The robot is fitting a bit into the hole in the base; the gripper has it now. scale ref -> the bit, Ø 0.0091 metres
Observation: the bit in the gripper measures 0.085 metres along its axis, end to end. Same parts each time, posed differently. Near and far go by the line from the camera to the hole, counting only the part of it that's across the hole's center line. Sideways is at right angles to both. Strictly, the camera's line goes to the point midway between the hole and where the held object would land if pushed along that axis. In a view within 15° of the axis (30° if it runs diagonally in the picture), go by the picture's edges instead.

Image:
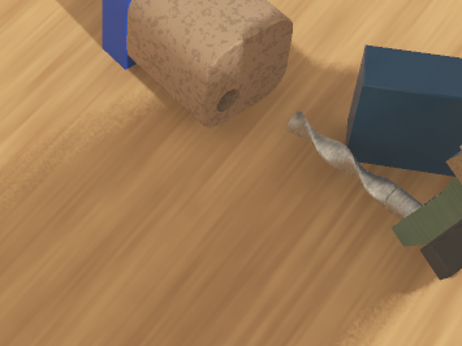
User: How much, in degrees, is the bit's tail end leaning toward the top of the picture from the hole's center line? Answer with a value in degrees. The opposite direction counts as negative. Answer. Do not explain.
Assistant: 3
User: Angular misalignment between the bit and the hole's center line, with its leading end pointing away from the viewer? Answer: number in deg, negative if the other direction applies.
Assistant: -2
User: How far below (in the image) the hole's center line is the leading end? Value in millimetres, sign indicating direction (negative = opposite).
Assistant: -11
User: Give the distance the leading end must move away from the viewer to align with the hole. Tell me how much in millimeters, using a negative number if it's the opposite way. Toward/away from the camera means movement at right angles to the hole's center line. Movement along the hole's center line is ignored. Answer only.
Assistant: -6
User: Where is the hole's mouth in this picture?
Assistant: (227, 100)
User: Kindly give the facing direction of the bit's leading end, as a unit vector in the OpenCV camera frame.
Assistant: [-0.64, -0.57, 0.52]

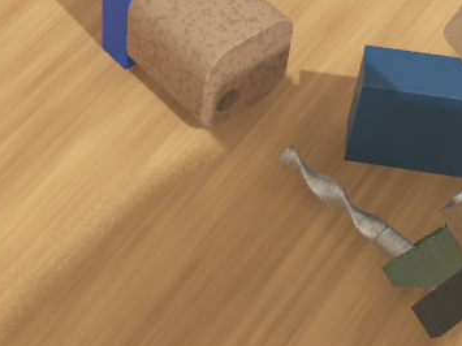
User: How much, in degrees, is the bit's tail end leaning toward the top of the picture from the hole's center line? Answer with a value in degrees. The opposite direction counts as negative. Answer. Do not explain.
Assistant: 2
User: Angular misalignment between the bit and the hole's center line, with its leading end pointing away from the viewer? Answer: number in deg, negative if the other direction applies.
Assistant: -1
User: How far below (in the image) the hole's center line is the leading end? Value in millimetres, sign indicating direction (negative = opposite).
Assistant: 1
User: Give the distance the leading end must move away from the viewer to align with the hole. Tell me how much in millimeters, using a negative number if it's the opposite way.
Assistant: -6
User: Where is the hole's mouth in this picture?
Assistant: (227, 100)
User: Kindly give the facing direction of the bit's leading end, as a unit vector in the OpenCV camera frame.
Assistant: [-0.63, -0.58, 0.52]

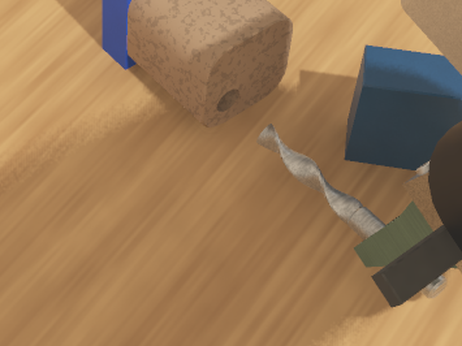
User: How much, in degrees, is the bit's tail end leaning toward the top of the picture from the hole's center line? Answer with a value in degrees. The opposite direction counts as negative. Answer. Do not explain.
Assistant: 0
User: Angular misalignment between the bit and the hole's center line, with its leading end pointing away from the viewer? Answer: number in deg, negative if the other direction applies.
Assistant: 0
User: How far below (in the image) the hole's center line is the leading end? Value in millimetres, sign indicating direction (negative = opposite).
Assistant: 0
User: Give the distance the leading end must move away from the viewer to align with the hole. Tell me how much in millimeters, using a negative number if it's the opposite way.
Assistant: 0
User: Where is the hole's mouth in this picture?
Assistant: (227, 100)
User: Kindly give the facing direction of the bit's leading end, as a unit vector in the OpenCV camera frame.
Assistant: [-0.60, -0.60, 0.54]

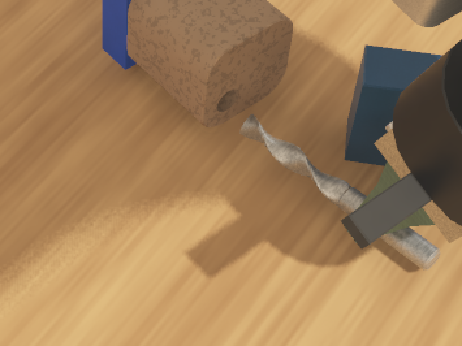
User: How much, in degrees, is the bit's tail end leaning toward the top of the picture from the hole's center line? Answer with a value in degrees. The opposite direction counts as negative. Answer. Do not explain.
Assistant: 5
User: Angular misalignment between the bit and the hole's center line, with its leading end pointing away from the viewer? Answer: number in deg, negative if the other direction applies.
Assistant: -3
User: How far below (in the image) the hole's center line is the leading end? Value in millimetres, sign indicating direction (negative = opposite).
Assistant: 2
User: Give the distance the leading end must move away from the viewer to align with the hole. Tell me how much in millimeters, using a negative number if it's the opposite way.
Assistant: -3
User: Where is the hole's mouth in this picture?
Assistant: (227, 100)
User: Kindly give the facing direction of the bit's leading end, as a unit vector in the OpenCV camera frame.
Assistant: [-0.68, -0.54, 0.50]

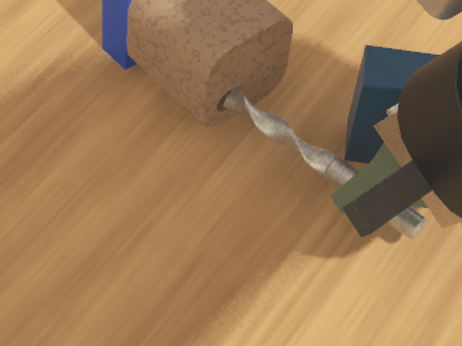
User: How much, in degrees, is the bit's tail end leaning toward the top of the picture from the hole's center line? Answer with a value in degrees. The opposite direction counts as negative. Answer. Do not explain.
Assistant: 6
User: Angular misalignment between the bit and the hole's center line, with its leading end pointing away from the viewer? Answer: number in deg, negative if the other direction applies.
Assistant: -6
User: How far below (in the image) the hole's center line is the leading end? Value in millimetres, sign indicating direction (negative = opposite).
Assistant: -2
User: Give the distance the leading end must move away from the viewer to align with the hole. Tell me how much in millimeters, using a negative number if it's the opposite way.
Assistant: 3
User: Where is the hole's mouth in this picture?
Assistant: (227, 100)
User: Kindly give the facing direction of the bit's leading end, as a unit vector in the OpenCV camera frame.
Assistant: [-0.71, -0.54, 0.45]

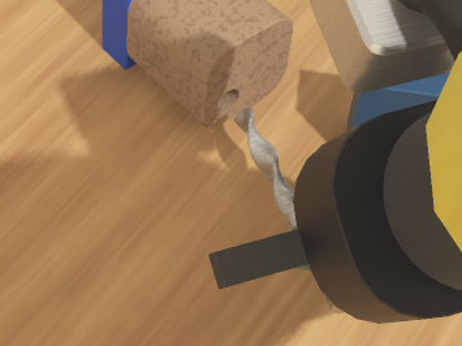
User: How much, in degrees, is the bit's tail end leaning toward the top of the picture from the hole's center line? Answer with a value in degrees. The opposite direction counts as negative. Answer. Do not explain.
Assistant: -17
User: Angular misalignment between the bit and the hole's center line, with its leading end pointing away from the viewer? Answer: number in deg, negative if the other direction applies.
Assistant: 9
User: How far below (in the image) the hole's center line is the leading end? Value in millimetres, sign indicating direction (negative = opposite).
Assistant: 0
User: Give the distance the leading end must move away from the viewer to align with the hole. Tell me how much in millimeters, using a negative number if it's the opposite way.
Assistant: 7
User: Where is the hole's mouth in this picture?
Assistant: (227, 100)
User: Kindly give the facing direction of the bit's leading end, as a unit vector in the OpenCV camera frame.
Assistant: [-0.31, -0.73, 0.61]

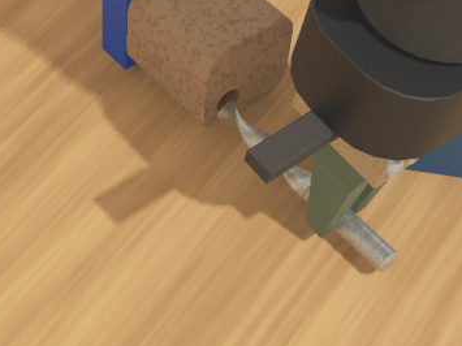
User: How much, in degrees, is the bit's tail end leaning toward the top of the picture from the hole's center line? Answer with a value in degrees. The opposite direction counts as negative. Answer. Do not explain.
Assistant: -1
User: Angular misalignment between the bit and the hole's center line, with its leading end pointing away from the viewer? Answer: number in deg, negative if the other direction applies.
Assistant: -1
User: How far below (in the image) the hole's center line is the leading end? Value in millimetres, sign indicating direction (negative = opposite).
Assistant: 3
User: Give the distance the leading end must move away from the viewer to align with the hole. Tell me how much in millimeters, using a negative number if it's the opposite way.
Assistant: 2
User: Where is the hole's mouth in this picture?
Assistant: (227, 100)
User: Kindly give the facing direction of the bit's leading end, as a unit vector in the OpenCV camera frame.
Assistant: [-0.60, -0.61, 0.52]

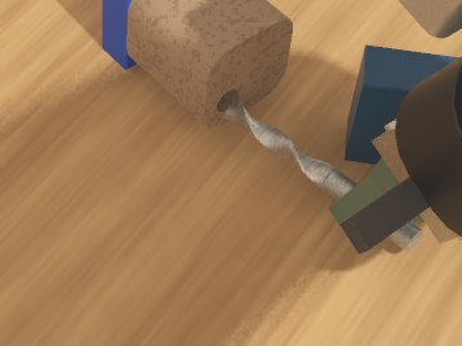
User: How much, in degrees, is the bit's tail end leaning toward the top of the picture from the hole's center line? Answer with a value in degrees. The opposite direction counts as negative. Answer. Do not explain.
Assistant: 6
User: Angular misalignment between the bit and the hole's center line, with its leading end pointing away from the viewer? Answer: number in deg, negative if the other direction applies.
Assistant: -4
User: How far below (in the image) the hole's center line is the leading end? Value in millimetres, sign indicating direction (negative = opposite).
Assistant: 1
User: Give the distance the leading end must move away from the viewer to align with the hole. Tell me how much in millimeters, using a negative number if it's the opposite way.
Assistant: -2
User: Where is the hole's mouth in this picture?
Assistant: (227, 100)
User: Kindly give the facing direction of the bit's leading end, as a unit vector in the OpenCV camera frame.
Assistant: [-0.69, -0.54, 0.48]
